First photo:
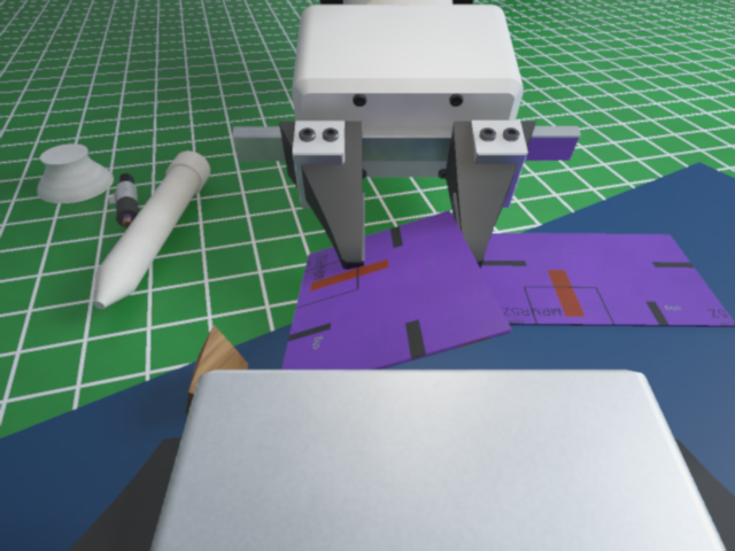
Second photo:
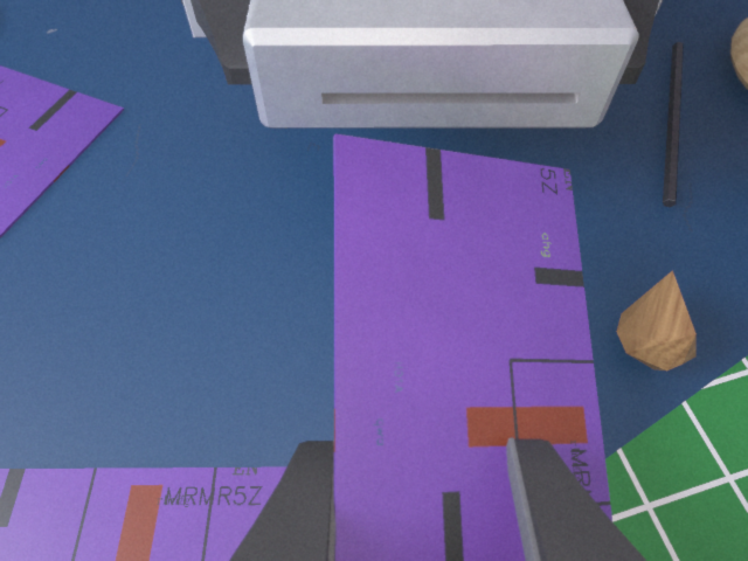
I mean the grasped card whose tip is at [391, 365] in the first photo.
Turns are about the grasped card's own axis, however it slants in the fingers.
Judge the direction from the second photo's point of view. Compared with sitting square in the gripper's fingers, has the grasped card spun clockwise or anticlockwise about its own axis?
Clockwise
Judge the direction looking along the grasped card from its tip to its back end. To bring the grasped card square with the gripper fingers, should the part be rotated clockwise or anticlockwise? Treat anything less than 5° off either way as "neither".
Clockwise
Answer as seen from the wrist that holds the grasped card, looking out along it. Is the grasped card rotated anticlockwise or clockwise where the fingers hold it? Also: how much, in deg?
Clockwise, 18°
